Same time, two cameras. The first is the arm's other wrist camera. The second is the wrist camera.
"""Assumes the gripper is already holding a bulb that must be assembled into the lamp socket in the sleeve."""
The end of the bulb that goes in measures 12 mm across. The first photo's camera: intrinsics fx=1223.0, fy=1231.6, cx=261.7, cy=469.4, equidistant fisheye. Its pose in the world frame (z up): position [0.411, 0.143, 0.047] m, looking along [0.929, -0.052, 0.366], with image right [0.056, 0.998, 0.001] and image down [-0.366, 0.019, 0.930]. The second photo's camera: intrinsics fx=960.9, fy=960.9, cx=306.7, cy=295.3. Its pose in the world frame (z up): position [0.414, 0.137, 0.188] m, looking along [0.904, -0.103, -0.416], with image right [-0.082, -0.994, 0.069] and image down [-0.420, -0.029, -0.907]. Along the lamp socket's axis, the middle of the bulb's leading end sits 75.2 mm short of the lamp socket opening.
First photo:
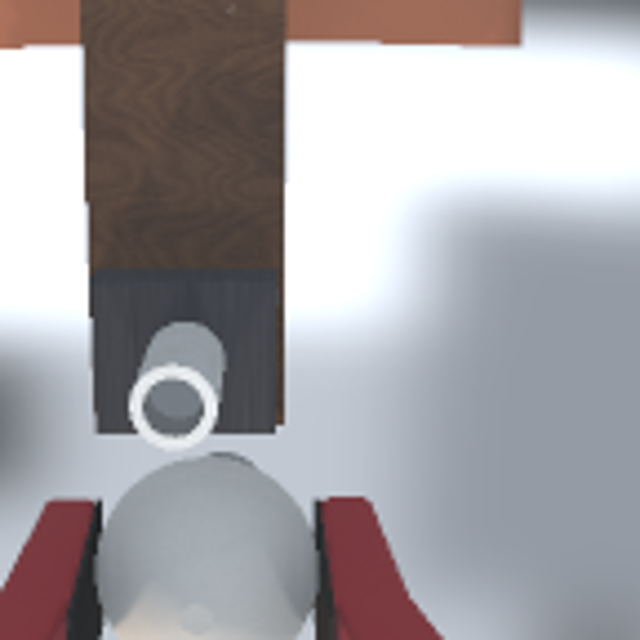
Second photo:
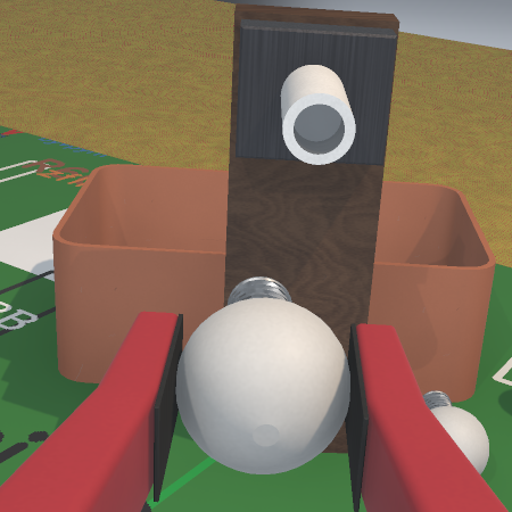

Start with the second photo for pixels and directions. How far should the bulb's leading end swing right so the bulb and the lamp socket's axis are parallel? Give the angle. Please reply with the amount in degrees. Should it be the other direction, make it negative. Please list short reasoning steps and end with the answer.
Leading end at (259, 304)
30 mm back along its center line: (264, 393)
If it were straight, that would be at (258, 387)
The difference has a component of 4.9 px right
At about 6.51 px/mm, that's 4.9 / 6.51 = 0.8 mm
Its back end leans asin(0.8 / 30) = 2° that way, so its leading end points left
=> +2

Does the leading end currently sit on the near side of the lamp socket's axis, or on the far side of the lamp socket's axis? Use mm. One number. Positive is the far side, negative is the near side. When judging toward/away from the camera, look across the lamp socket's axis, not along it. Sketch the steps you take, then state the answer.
The second photo: leading end at (259, 304), lamp socket at (319, 129)
The first photo: leading end at (223, 489), lamp socket at (173, 408)
Let g be the gap along the axis, d the offset away from the second photo's camera, and s the offset to the right in the second photo
s ≈ -15.3 mm
In the second photo it looks 28.7 mm out along the axis: 0.26 g + 0.96 d + 0.12 s = 28.7
In the first photo it looks 9.4 mm out along the axis: 0.33 g - 0.87 d + 0.37 s = 9.4
Solving: g = 75.6 mm, d = 11.3 mm
=> +11.3

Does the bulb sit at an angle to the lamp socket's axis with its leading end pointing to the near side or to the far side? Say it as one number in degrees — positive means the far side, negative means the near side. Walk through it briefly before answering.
Leading end at (259, 304)
30 mm back along its center line: (264, 393)
If it were straight, that would be at (258, 387)
The difference has a component of 5.9 px to the far side
At about 5.64 px/mm, that's 5.9 / 5.64 = 1.0 mm
Its back end leans asin(1.0 / 30) = 2° that way, so its leading end points to the near side
=> -2

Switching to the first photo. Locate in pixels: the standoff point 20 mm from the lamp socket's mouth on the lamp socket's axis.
(164, 441)

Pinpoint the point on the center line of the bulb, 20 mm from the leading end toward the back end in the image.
(212, 544)

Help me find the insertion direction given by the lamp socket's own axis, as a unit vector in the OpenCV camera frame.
[0.01, -0.37, 0.93]

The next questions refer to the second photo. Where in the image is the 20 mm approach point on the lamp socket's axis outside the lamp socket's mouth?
(323, 152)

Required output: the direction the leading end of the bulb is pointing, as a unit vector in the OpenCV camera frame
[-0.07, -0.45, 0.89]

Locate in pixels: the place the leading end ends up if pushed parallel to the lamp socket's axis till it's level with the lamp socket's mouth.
(261, 177)

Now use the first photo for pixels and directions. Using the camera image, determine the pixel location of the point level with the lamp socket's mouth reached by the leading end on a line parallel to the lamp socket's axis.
(239, 345)

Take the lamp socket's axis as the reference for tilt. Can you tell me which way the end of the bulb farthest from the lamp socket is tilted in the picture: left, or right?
Left

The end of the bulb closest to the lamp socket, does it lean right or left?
It leans right.
